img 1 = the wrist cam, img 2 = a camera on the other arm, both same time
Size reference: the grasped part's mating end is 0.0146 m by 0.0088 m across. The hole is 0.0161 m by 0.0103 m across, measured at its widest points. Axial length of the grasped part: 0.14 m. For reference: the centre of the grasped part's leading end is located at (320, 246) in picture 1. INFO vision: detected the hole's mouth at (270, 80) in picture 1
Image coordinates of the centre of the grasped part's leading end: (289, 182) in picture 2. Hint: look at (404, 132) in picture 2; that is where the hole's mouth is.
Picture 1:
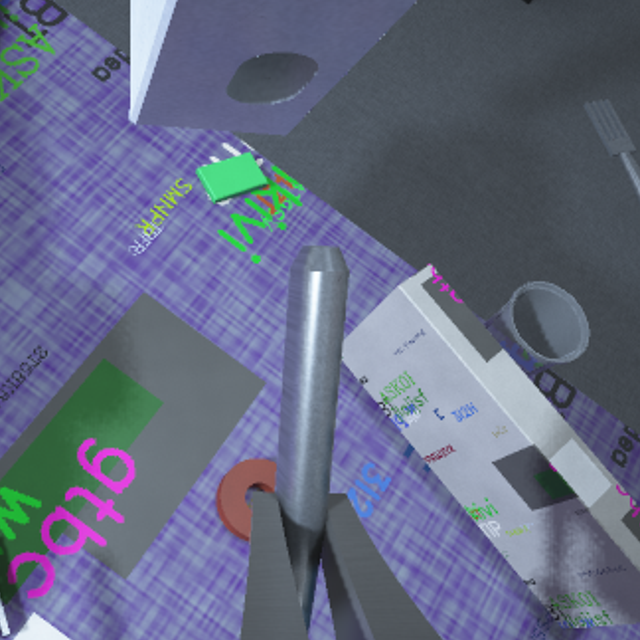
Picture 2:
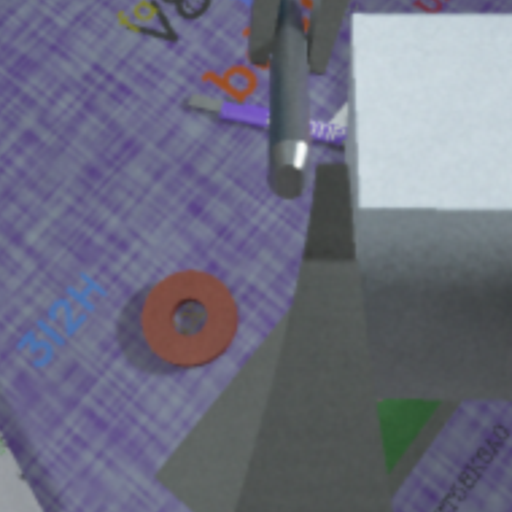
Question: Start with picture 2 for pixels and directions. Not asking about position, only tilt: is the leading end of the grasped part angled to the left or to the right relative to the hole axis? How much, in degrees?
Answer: 2 degrees right

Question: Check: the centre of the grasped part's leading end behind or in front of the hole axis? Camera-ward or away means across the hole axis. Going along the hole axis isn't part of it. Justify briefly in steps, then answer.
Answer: Picture 2: leading end at (289, 182), hole at (404, 132)
Picture 1: leading end at (320, 246), hole at (270, 80)
Let g be the gap along the axis, d the offset away from picture 2's camera, and s the offset to the right in picture 2
s ≈ -20.8 mm
In picture 2 it looks -7.7 mm out along the axis: 0.72 g - 0.69 d - 0.06 s = -7.7
In picture 1 it looks 26.7 mm out along the axis: 0.93 g + 0.35 d - 0.13 s = 26.7
Solving: g = 15.0 mm, d = 28.6 mm
=> Behind

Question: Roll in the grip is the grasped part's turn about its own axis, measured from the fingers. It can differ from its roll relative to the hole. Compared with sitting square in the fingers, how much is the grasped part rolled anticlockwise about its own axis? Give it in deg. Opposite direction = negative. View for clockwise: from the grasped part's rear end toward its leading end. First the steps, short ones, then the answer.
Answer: Across its leading end, its midline runs from (276, 181) to (302, 182)
Square in the fingers, that would run from (276, 180) to (302, 184)
So it's rolled about 9° clockwise
=> -9

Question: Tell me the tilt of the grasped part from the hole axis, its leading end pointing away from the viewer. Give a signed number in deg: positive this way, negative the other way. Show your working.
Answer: Leading end at (289, 182)
50 mm back along its center line: (288, 56)
If it were straight, that would be at (293, 21)
The difference has a component of 32.4 px away from the viewer
At about 3.22 px/mm, that's 32.4 / 3.22 = 10.1 mm
Its rear end leans asin(10.1 / 50) = 12° that way, so its leading end points toward the viewer
=> -12
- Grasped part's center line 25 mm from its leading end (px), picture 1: (309, 383)
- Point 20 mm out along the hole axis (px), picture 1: (266, 237)
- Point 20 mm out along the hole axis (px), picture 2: (396, 52)
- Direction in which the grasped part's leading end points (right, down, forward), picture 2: [0.00, 0.56, -0.83]
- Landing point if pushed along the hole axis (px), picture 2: (287, 242)
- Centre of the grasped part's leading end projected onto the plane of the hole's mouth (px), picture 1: (323, 159)
